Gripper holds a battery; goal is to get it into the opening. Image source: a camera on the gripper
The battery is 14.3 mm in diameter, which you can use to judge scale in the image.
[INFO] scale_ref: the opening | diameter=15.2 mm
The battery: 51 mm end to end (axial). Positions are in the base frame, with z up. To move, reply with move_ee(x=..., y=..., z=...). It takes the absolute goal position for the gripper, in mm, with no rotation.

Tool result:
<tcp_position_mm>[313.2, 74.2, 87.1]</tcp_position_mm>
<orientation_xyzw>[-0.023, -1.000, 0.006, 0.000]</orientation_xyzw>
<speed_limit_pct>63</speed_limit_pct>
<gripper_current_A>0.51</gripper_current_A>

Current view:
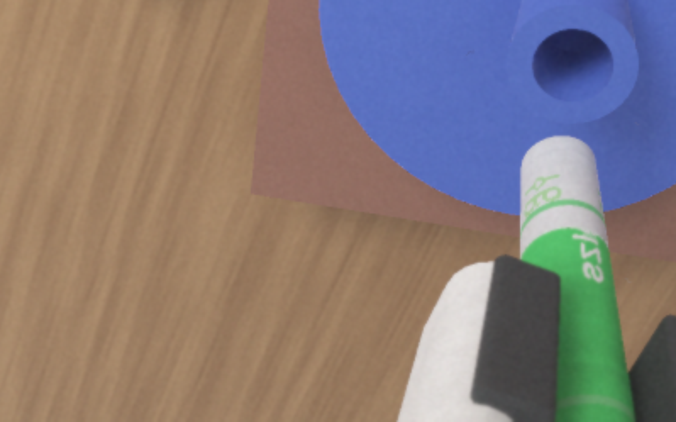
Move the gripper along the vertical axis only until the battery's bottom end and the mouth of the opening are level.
move_ee(x=313.2, y=74.2, z=85.9)
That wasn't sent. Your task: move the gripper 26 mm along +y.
move_ee(x=313.2, y=100.2, z=87.1)
